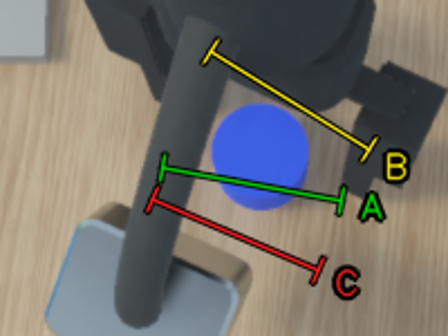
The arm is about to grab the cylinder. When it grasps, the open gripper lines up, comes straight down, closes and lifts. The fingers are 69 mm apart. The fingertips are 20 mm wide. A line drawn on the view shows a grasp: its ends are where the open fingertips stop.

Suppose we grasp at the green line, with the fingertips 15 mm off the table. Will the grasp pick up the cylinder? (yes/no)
yes
